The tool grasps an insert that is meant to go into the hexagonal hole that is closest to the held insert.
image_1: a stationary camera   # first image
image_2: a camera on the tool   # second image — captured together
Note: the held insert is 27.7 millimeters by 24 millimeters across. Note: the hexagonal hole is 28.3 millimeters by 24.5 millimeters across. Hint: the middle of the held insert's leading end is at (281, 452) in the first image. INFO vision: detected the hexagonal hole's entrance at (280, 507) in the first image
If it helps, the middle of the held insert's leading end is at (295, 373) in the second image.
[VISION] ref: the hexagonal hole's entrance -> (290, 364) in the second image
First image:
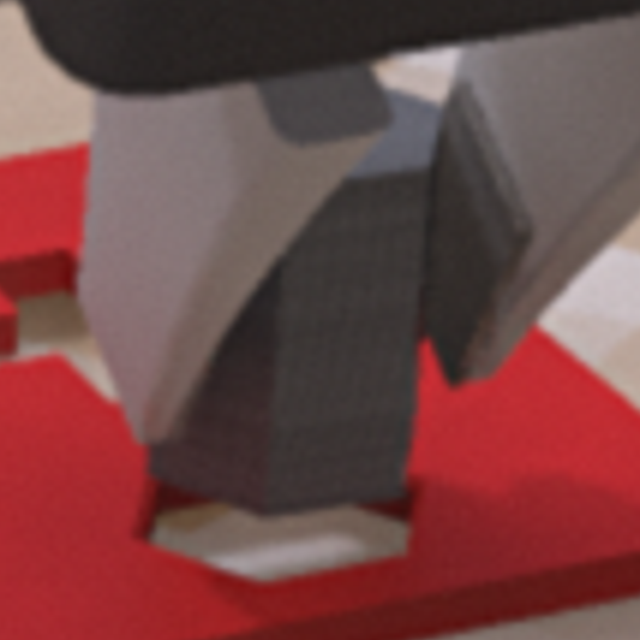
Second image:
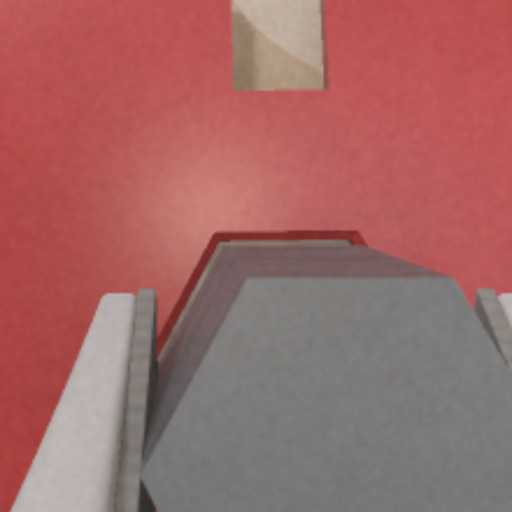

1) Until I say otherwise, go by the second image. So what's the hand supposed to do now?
Swing the insert's back end 2 deg up in the image, pivoting on its leading end. Then slide it straight in.
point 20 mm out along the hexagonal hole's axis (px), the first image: (283, 317)
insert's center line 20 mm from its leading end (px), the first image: (294, 262)
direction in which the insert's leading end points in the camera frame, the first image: [0.02, 0.85, 0.53]
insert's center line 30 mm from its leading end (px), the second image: (346, 457)
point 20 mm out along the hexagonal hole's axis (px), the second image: (309, 399)
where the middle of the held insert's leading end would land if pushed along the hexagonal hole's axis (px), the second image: (290, 364)
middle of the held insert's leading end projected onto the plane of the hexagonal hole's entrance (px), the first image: (279, 507)
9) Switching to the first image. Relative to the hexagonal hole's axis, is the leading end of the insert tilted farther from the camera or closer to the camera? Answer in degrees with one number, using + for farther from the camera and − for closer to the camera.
1
